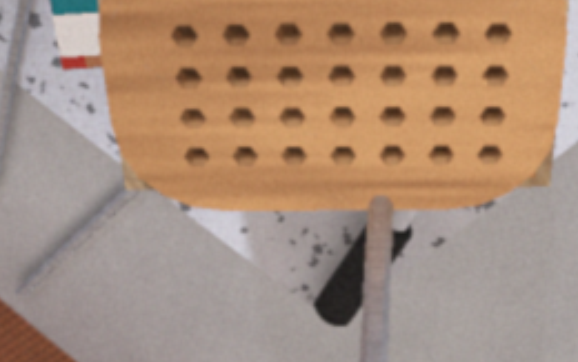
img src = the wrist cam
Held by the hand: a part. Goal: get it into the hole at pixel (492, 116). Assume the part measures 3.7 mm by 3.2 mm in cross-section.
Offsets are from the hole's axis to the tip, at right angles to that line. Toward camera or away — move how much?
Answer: 7 mm toward the camera.
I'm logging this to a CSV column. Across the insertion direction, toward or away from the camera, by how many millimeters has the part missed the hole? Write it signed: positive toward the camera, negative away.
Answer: -7
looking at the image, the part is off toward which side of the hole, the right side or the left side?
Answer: the left side
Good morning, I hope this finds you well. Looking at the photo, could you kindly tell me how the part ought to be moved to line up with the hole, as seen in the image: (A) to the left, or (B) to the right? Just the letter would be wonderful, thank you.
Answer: B
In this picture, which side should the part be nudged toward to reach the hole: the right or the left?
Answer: It should be nudged toward the right.
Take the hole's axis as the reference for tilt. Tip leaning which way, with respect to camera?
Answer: Toward the camera.
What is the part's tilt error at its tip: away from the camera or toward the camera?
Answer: The tip is off by 8° toward the camera.
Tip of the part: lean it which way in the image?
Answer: Left
